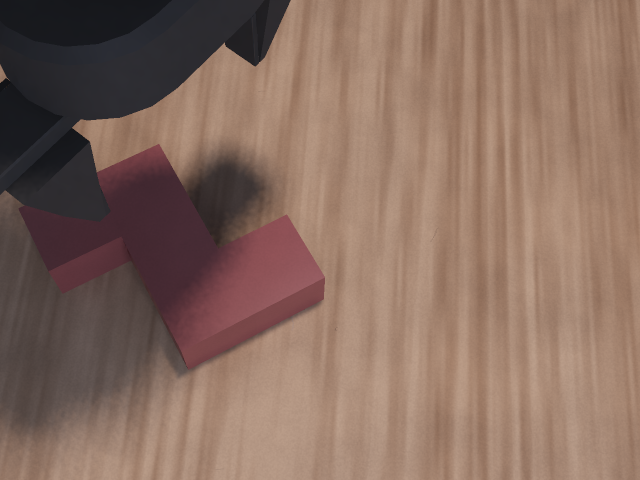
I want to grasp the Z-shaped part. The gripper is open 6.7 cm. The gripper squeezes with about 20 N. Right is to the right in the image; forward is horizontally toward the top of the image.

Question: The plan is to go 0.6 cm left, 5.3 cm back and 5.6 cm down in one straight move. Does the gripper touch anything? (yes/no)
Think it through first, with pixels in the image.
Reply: Path of the gripper's tip: [170, 125] to [162, 342]
Height above the table: 9.4 cm to 3.8 cm
Nothing is in the way.
Answer: no
